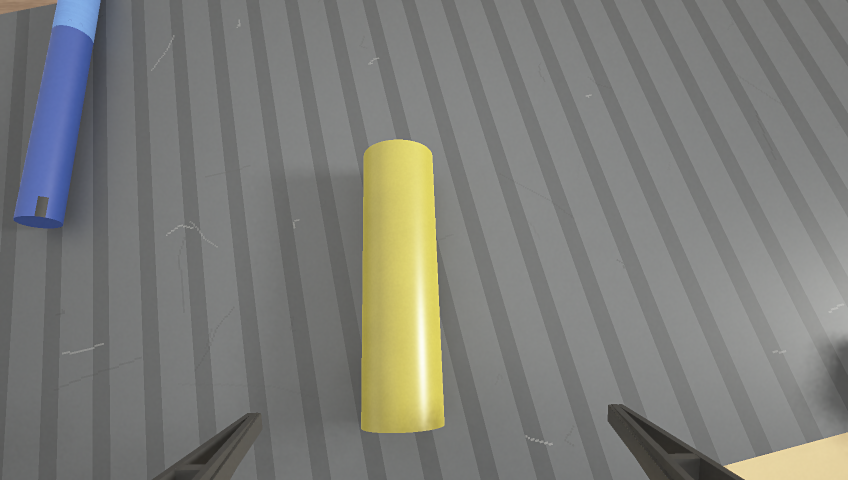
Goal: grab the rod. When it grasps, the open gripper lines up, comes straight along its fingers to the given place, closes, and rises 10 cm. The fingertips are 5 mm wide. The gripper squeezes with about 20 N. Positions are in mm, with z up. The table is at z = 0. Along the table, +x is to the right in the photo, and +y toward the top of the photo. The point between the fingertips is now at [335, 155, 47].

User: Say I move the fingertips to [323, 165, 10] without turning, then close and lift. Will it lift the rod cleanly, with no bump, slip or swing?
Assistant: Yes.

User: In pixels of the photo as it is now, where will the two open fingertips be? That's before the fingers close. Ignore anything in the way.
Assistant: [272, 378] and [531, 372]

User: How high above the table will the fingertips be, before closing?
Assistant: 10 mm
